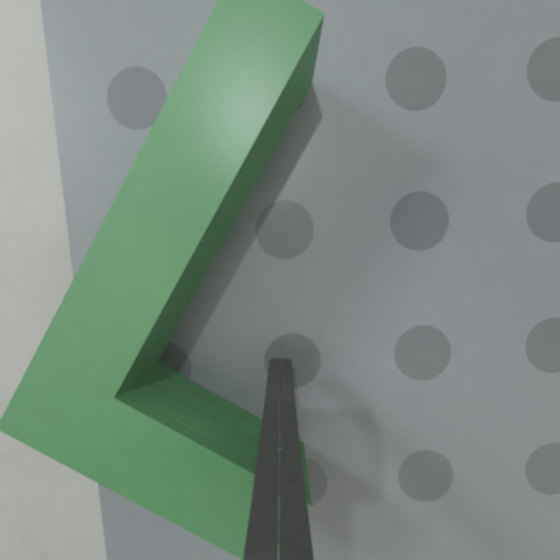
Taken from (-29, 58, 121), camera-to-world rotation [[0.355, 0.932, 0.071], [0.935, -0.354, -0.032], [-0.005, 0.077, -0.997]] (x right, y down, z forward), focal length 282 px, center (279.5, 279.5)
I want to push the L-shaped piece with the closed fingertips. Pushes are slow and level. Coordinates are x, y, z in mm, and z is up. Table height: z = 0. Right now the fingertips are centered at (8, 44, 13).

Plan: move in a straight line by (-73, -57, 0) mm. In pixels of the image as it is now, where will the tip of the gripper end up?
(73, 237)

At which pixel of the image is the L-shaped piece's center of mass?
(182, 308)

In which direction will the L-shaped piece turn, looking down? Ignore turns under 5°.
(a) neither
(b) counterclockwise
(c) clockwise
a

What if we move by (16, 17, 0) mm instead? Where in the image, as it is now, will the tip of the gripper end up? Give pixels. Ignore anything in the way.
(334, 383)
